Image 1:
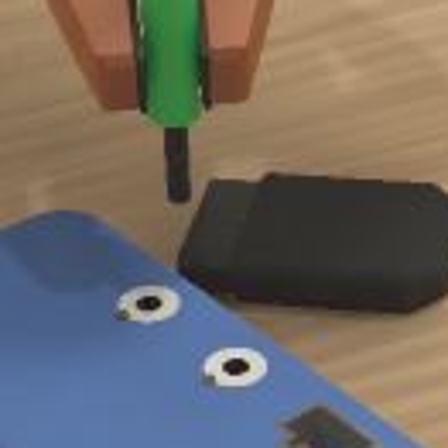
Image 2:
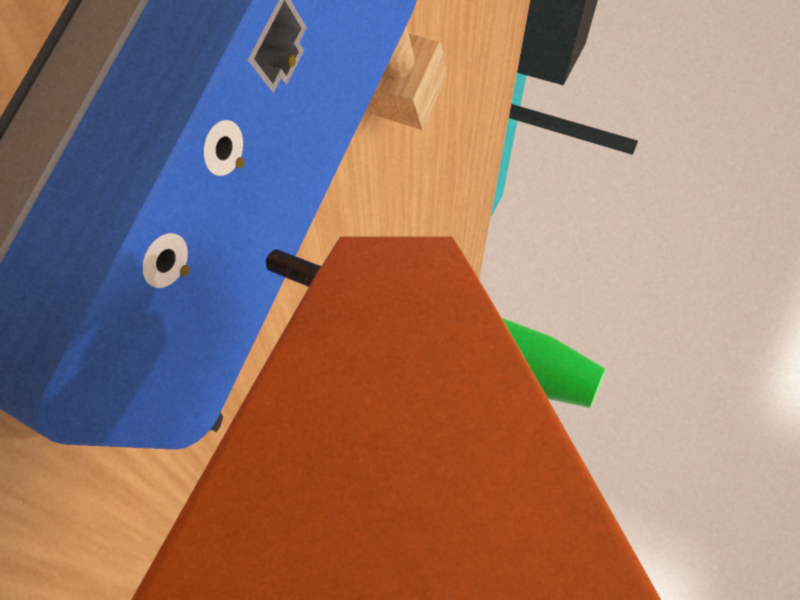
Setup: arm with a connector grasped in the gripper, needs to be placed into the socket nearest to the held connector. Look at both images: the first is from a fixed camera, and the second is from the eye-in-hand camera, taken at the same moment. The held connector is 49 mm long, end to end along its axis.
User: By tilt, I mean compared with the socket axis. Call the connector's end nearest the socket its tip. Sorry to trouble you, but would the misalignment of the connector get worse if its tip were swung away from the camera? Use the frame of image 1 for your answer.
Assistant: No

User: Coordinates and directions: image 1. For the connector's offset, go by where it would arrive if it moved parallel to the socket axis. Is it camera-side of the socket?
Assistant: Yes.

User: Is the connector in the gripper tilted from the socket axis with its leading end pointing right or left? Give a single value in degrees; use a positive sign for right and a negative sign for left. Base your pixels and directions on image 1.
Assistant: -1

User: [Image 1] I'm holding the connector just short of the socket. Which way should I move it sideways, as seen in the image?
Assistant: Left.

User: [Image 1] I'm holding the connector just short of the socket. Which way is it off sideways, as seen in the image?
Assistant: Right.

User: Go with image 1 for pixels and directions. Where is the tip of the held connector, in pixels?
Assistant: (179, 200)

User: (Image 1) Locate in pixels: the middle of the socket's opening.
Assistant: (148, 303)

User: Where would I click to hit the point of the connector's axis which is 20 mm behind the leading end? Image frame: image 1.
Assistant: (172, 75)

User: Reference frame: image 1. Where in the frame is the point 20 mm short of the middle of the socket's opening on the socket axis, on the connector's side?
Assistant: (137, 191)

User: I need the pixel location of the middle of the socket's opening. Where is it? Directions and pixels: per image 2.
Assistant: (165, 260)

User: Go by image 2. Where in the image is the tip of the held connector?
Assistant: (271, 259)

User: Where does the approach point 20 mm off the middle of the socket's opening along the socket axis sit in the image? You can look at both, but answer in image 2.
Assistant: (262, 301)

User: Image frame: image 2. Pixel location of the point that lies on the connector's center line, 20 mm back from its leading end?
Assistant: (385, 304)

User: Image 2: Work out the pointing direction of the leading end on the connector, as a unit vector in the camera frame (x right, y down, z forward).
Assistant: [-0.86, -0.33, 0.38]

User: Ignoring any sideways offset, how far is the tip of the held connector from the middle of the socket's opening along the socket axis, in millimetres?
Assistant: 20 mm

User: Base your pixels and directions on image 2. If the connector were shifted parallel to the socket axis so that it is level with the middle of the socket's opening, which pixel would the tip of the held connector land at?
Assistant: (170, 220)

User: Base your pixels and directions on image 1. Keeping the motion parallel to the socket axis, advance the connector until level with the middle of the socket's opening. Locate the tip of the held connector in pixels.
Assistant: (189, 313)
